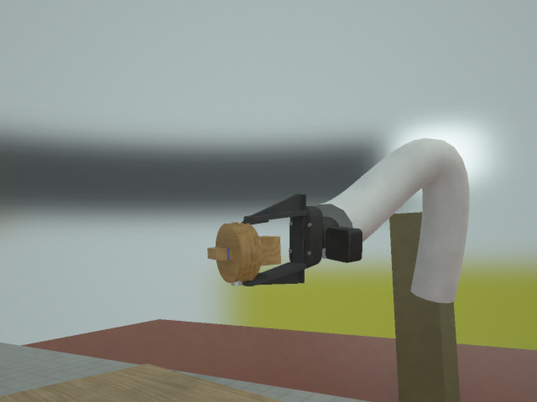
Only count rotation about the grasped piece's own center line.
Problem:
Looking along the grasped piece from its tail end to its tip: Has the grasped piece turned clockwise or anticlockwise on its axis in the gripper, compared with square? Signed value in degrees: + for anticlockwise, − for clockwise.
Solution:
-6
